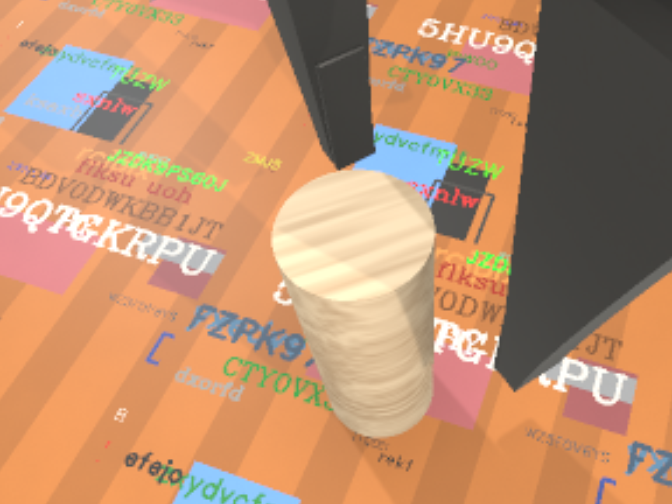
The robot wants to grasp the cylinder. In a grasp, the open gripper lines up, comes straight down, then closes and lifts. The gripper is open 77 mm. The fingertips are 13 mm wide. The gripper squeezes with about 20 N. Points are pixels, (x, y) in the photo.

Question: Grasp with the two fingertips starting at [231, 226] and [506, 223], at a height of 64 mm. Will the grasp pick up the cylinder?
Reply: No
